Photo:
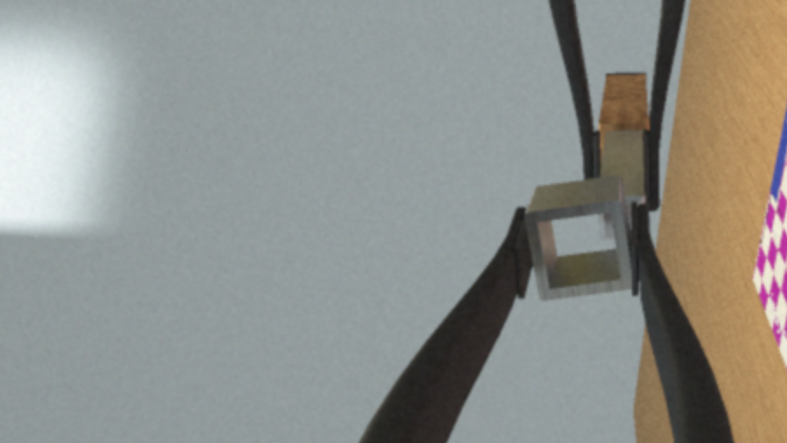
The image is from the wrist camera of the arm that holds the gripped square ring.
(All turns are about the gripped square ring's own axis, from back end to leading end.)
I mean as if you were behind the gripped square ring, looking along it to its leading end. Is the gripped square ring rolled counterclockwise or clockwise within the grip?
Counterclockwise

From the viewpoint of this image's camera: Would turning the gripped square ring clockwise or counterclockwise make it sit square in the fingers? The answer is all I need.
Clockwise

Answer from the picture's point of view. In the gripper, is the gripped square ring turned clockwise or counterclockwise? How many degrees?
7° counterclockwise
